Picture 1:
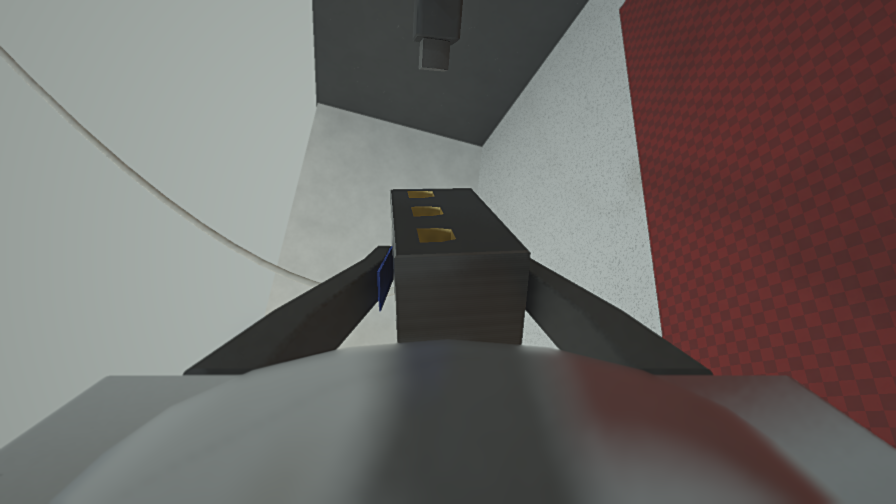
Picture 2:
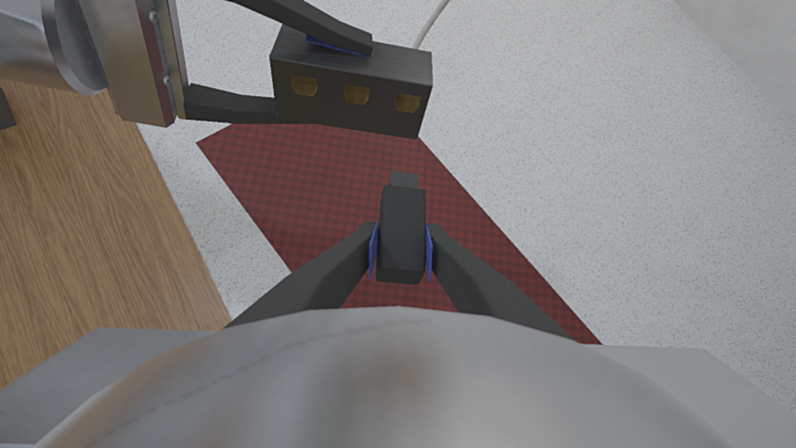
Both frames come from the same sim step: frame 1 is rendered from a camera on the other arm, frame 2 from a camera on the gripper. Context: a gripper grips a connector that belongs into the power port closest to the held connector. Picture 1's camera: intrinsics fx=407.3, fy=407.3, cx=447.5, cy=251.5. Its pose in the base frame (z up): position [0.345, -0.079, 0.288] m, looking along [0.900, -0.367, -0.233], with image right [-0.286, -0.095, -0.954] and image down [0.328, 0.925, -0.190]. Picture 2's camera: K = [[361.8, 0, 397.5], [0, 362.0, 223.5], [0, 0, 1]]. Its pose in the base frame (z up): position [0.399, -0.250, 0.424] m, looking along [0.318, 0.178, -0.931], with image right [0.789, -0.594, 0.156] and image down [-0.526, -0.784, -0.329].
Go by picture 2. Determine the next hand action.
Swing the connector's tail end 4° to the near side, pivoting on its leading end. Move the connector 1.0 mm right and 5.3 mm to the near side. Then guide it straight in.
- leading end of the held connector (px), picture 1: (433, 69)
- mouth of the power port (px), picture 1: (420, 194)
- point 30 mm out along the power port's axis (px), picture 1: (420, 122)
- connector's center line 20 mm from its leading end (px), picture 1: (437, 11)
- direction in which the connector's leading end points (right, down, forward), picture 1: [-0.08, 0.94, 0.34]
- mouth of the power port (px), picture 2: (406, 103)
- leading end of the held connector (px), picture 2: (402, 178)
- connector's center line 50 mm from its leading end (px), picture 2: (399, 276)
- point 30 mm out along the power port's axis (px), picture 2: (405, 141)
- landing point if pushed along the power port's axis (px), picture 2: (404, 111)
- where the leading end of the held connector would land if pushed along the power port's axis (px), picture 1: (433, 194)
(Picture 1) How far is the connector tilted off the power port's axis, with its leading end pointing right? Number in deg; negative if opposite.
-4
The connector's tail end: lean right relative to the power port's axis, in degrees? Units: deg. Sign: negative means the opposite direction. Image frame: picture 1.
4
